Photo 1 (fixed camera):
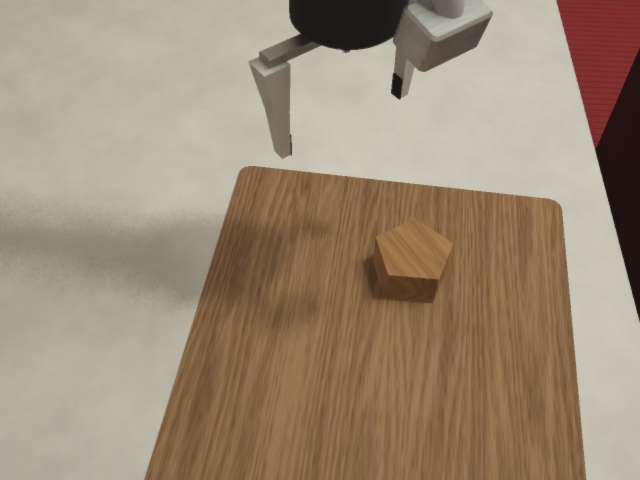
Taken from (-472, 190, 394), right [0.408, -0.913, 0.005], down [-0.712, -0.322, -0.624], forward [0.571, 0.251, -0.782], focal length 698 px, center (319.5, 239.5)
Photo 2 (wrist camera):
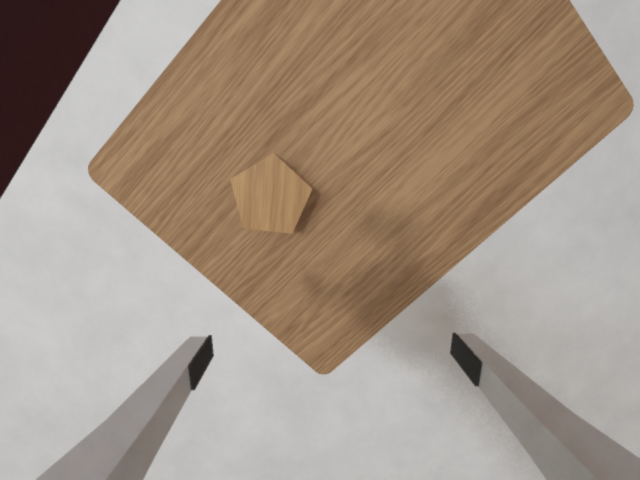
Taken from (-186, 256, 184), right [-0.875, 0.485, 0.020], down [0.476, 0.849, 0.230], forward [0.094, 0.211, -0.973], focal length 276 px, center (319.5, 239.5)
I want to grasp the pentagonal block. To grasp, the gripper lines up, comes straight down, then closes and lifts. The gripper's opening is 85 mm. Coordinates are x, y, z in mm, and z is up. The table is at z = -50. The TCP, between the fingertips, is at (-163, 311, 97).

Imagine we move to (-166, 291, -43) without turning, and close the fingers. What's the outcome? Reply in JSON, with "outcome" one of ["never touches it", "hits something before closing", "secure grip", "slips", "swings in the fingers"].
{"outcome": "hits something before closing"}

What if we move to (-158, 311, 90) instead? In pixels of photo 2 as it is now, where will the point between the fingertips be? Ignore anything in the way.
(321, 338)

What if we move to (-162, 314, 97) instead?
(336, 351)

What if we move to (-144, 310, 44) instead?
(296, 299)

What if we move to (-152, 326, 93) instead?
(326, 381)
